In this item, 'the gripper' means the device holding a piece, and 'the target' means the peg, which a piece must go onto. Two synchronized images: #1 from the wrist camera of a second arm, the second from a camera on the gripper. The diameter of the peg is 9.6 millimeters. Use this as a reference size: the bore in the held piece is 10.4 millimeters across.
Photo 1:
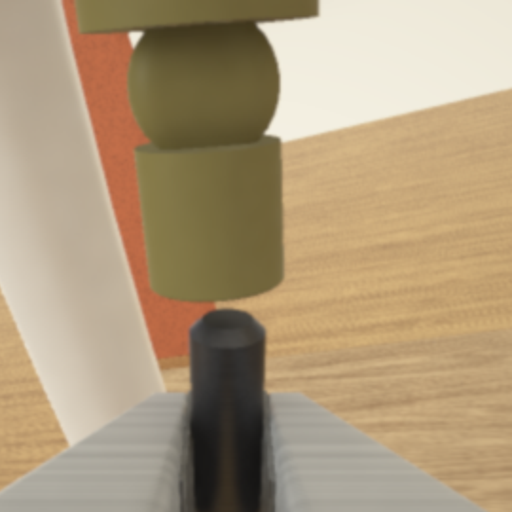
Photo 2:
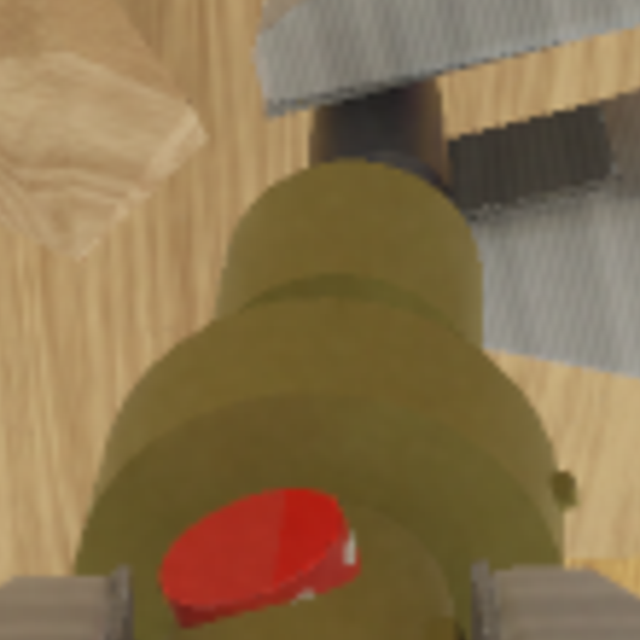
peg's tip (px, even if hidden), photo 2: x=382, y=233
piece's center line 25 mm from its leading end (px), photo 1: x=200, y=43
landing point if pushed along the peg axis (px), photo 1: x=217, y=310
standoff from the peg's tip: 4 mm
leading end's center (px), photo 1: x=217, y=281
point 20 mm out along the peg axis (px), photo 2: x=388, y=362
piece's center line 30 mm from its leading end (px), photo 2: x=325, y=544
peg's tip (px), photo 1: x=227, y=318
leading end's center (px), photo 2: x=352, y=282
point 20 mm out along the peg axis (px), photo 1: x=227, y=140

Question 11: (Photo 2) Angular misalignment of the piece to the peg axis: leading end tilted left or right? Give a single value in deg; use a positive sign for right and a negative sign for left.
3

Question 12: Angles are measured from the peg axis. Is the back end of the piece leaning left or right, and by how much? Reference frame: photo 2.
Left, 3°

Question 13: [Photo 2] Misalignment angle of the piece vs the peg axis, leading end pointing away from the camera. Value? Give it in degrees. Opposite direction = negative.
-4

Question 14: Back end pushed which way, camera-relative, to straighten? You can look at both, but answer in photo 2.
Toward the camera.

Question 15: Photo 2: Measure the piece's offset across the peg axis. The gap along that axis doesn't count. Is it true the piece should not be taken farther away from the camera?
Yes

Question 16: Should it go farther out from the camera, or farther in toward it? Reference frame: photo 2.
Farther in toward the camera, 2 mm.
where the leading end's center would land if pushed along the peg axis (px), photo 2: x=352, y=260
